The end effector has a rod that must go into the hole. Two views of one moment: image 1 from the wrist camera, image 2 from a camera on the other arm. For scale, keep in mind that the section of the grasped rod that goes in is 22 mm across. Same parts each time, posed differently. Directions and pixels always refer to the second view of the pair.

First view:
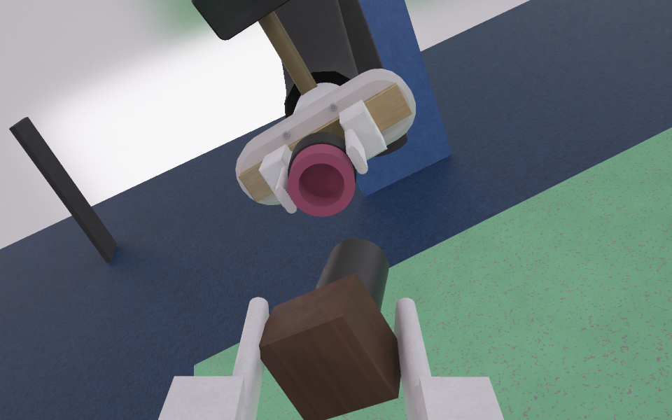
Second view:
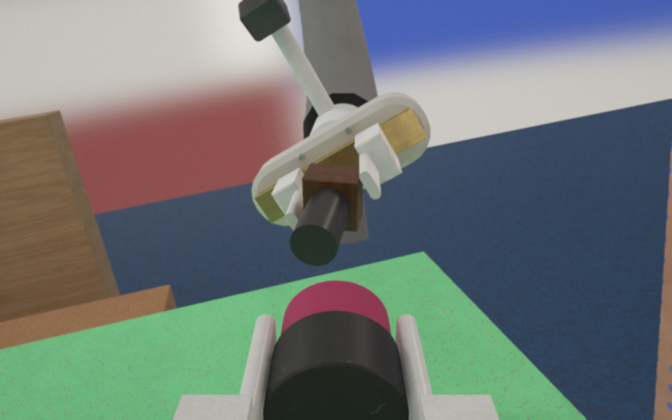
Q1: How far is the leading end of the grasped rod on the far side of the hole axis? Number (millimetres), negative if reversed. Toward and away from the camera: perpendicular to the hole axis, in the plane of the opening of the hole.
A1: +13

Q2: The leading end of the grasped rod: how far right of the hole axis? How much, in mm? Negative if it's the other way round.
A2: -9

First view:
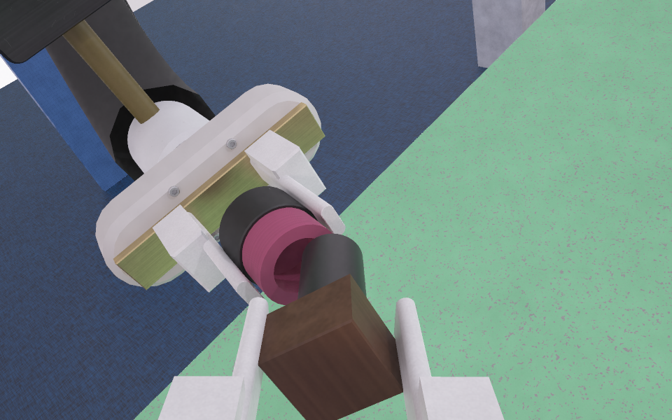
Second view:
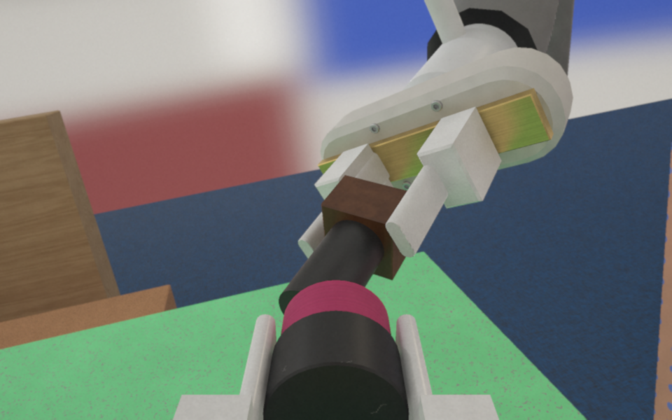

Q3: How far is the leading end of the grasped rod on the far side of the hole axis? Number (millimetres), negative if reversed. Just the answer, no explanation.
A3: +2

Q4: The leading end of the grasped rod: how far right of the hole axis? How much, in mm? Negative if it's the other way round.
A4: -9

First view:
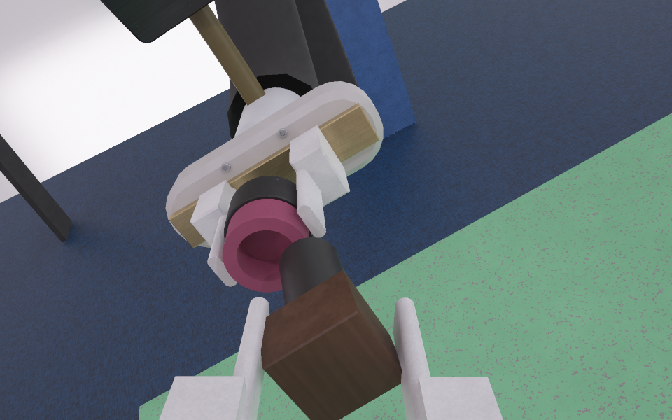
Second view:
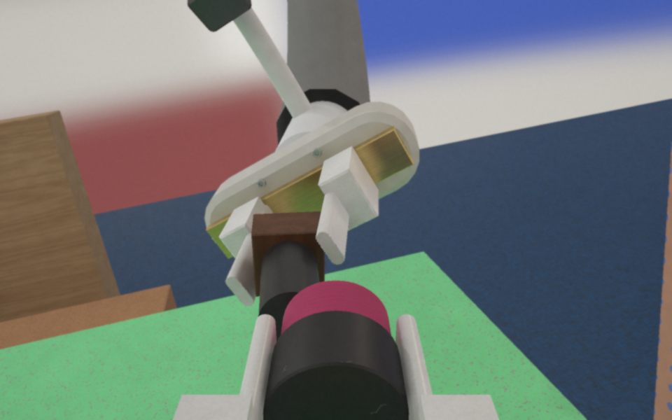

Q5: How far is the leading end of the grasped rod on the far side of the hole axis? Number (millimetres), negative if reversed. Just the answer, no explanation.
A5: +7

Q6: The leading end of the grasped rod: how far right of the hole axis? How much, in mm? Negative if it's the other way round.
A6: -14

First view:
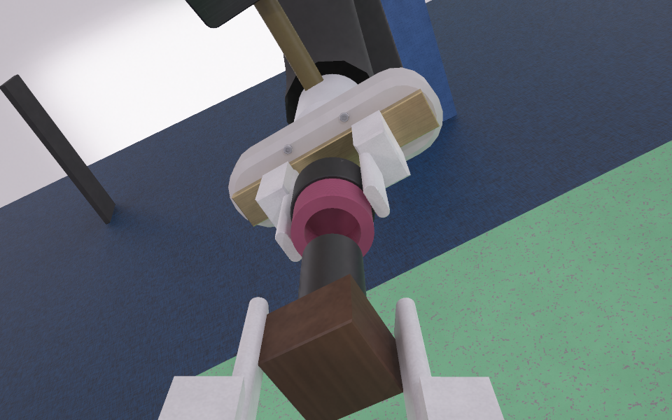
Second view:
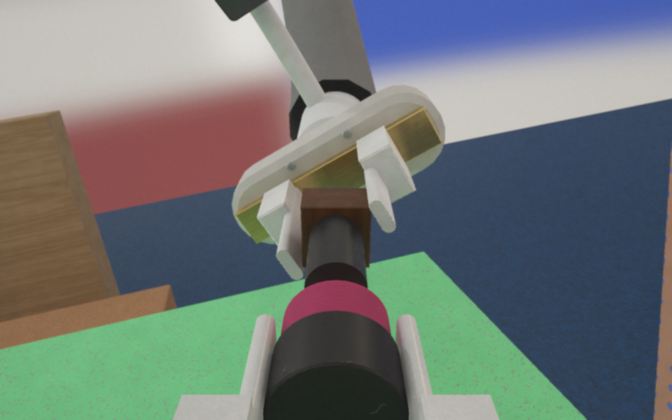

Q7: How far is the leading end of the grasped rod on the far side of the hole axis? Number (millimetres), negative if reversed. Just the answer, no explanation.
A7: 0

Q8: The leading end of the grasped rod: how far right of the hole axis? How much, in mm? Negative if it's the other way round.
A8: 0

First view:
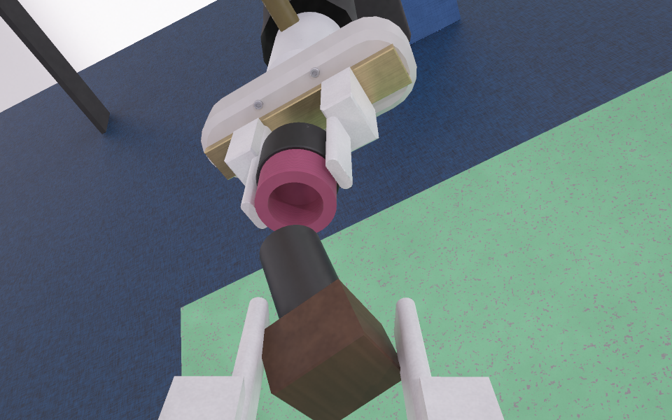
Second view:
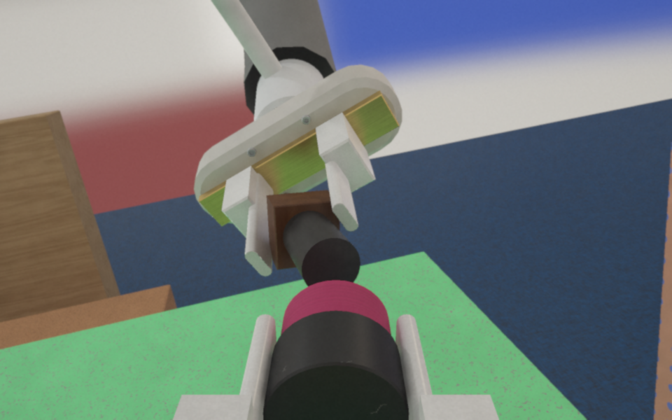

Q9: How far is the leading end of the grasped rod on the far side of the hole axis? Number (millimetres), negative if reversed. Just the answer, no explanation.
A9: -3

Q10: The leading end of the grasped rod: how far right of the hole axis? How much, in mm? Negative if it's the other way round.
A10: -2
